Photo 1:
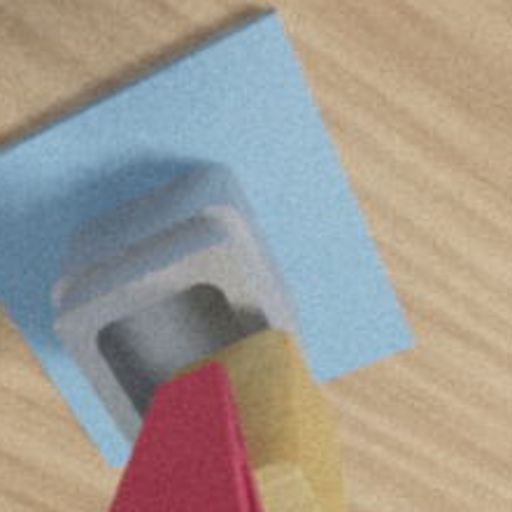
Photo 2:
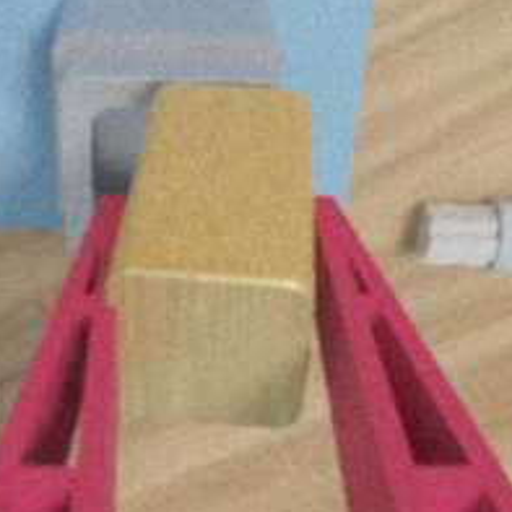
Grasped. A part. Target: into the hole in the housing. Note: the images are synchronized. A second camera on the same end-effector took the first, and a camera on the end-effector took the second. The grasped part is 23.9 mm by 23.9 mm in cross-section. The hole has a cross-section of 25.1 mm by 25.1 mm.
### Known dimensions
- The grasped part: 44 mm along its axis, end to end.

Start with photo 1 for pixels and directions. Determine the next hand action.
Tilt the part's tail end 5° right and 6° to the far side, pivoting on its tip. Move the part 12.0 mm left and 5.4 mm to the near side. Then push it straight in.
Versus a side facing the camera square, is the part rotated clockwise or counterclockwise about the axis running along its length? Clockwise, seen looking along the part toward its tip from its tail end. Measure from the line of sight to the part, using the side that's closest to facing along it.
counterclockwise
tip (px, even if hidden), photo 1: (252, 404)
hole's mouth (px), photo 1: (182, 360)
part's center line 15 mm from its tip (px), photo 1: (250, 446)
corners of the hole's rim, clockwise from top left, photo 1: (87, 332), (215, 275), (273, 387), (152, 437)
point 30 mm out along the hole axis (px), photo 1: (181, 458)
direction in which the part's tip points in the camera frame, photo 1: [0.09, -0.42, 0.90]
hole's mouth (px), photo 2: (166, 173)
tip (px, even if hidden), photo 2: (230, 151)
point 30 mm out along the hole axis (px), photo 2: (167, 288)
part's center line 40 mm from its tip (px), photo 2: (209, 329)
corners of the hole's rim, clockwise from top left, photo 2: (90, 105), (246, 108), (237, 236), (92, 233)
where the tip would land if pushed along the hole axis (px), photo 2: (227, 127)
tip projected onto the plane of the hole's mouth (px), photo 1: (249, 382)
